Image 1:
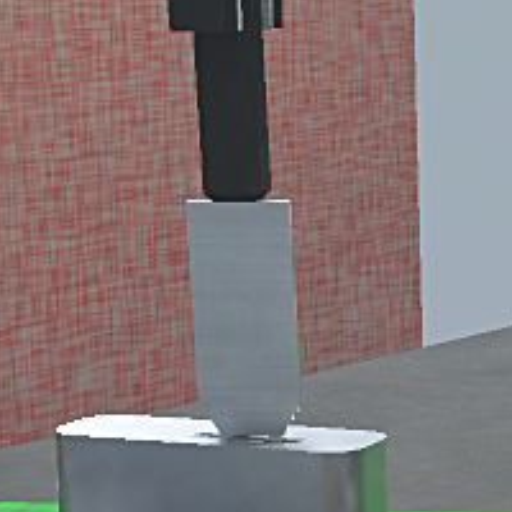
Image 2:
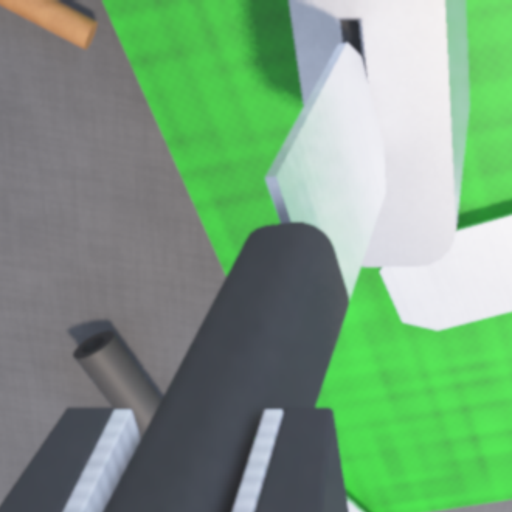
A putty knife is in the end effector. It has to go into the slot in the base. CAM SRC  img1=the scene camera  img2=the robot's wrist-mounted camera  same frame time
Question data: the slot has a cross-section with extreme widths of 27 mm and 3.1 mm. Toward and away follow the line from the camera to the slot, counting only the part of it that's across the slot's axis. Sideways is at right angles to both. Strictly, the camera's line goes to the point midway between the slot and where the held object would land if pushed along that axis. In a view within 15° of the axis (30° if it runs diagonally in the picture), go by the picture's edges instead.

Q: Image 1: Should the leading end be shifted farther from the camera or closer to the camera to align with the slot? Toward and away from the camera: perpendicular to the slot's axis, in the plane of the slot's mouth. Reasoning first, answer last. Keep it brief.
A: Image 1: leading end at (252, 435), slot at (247, 437)
Image 2: leading end at (370, 103), slot at (358, 103)
Let g be the gap along the axis, d the offset away from image 1's camera, and s the offset to the right in image 1
s ≈ 1.0 mm
In image 1 it looks 0.6 mm out along the axis: 0.98 g + 0.2 d = 0.6
In image 2 it looks -0.9 mm out along the axis: 0.39 g - 0.74 d + 0.55 s = -0.9
Solving: g = 0.2 mm, d = 2.1 mm
Final answer: closer
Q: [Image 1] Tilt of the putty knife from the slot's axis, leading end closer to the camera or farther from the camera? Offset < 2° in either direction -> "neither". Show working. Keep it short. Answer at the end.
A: If it were straight, the putty knife would be seen about 79° from end-on
It's seen about 76° from end-on
Its tail end leans 79 - 76 = 3° closer to the camera, so its leading end points farther from the camera
Final answer: farther
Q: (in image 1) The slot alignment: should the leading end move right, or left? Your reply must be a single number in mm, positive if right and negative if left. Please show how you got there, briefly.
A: Leading end at (252, 435), slot at (247, 437)
Gap along the axis ≈ 0.2 mm
Pushed straight in, it lands at (252, 435)
Its miss has a component of 4.4 px right
Scale that way ≈ 4.29 px/mm
Offset = 4.4 / 4.29 = 1.0 mm
Final answer: -1.0
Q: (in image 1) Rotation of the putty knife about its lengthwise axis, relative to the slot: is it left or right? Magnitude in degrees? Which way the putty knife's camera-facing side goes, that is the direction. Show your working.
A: Across its leading end, its midline runs from (220, 434) to (283, 435)
Matched to the slot, that would run from (223, 432) to (281, 437)
So it's rolled about 9° right
Final answer: 9° right
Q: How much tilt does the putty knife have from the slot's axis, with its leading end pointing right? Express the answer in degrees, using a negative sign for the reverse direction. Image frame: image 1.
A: +1
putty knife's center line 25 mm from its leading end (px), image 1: (245, 331)
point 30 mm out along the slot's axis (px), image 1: (243, 311)
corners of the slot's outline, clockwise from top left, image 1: (194, 435), (201, 433), (302, 439), (295, 442)
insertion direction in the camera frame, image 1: [0.01, 0.99, 0.16]
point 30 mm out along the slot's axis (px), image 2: (332, 180)
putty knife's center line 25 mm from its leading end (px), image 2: (344, 165)
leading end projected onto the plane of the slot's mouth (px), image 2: (371, 102)
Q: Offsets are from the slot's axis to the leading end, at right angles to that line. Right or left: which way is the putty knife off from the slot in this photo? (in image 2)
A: It's off to the right.
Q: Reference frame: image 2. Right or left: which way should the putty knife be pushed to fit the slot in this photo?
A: It should be pushed to the left.
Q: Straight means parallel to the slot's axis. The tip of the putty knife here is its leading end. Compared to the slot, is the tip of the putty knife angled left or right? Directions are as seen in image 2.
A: Right.
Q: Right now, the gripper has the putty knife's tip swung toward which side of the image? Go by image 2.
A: Right
